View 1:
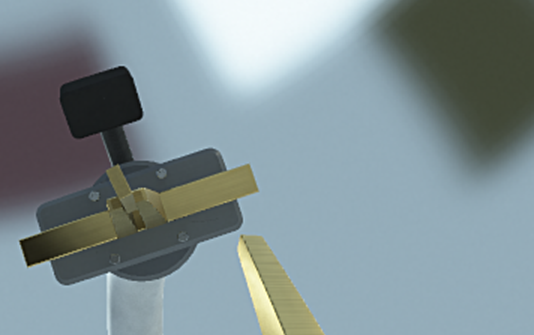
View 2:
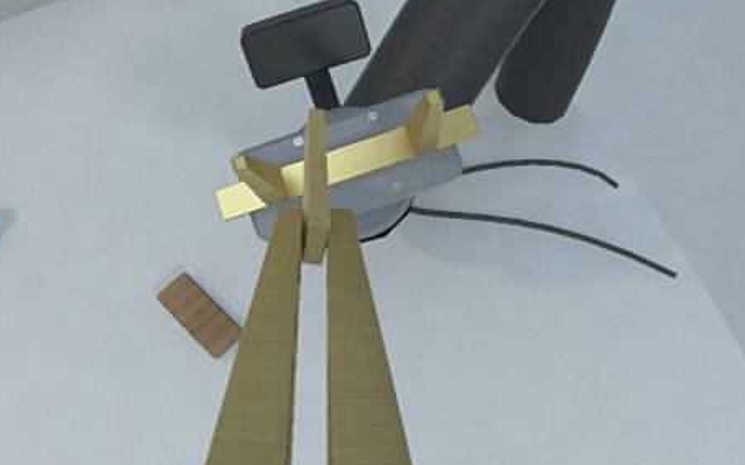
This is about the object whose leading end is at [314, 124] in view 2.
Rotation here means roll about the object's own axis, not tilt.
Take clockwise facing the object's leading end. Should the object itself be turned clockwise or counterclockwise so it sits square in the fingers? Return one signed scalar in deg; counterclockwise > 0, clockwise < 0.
-8
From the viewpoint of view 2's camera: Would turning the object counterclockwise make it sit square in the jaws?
yes
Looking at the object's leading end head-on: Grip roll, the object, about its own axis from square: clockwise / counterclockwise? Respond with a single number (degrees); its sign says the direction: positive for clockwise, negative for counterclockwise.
-8
